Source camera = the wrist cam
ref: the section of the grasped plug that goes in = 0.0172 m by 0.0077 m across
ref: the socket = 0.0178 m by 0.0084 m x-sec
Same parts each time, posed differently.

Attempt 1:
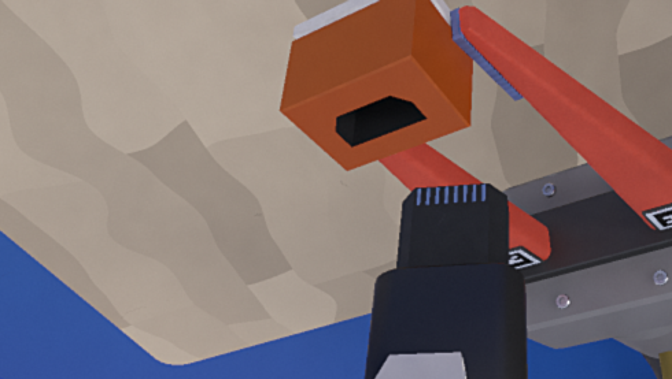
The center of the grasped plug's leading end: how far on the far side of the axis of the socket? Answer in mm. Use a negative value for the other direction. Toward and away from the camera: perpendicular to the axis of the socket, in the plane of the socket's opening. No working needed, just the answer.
-12.0
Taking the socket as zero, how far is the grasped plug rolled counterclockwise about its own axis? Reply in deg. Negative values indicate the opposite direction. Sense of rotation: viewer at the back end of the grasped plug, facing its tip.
-23

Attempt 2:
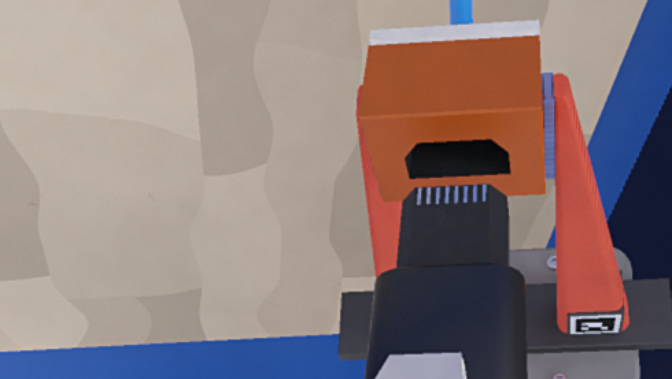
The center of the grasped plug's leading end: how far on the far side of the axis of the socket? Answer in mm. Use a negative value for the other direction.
0.0
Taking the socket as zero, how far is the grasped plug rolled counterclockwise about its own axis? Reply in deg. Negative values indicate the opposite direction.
0

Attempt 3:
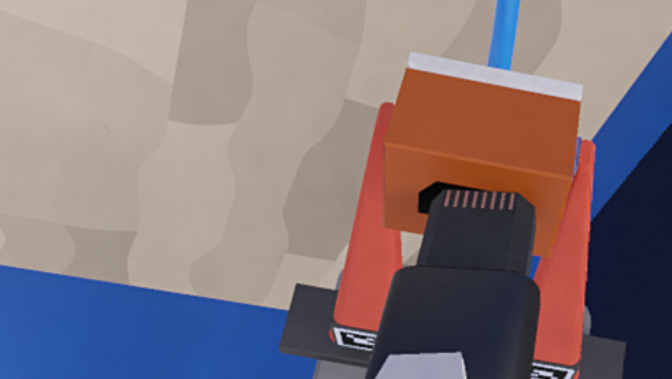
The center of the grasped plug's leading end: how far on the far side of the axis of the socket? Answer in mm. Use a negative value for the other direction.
-0.5
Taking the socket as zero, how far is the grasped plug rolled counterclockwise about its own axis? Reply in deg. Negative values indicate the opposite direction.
+12

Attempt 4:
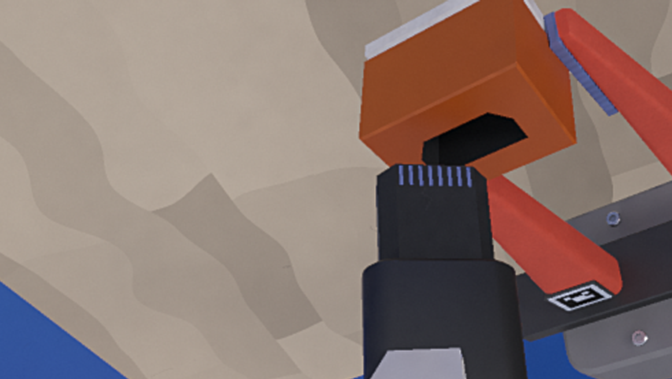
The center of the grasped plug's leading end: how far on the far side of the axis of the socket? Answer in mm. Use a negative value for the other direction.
-1.1
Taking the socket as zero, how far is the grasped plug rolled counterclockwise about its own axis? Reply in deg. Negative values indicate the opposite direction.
-41

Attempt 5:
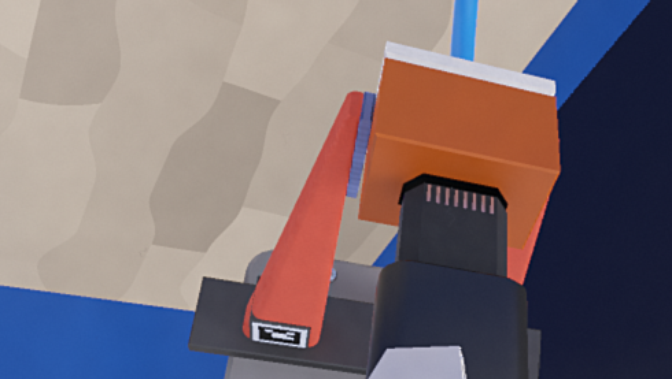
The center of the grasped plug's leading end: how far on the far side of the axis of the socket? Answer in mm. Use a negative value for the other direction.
0.0
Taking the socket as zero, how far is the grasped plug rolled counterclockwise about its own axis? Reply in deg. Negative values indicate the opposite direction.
0
